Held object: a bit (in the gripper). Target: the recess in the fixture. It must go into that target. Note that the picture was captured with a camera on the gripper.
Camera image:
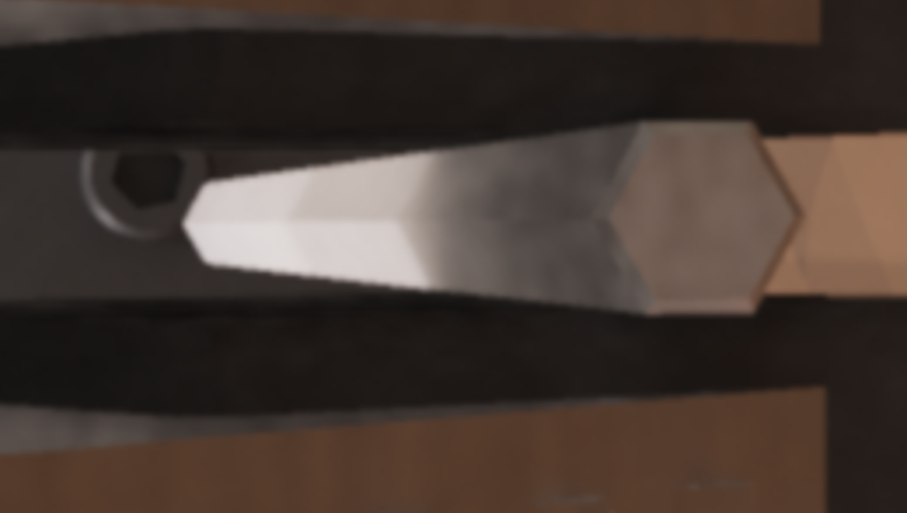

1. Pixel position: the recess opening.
[148, 172]

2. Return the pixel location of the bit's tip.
[228, 222]

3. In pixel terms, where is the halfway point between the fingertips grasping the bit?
[715, 217]

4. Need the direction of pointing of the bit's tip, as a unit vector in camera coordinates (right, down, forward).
[-0.13, -0.01, 0.99]

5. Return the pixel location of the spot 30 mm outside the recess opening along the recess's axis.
[203, 165]

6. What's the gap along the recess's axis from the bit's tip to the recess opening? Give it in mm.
Can't tell exactly from nearly end-on: probably 29 to 46 mm. A look from the side would help.

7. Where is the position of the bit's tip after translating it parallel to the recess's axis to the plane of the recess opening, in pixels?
[157, 218]

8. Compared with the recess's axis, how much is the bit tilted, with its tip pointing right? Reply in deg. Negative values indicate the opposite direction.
0

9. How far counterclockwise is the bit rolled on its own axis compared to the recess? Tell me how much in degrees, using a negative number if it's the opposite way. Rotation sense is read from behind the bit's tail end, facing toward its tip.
-13

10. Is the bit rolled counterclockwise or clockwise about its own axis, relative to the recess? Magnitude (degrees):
13° clockwise

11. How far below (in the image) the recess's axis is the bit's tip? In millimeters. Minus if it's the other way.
+2.2

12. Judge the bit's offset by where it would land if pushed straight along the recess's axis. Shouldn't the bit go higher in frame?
Yes
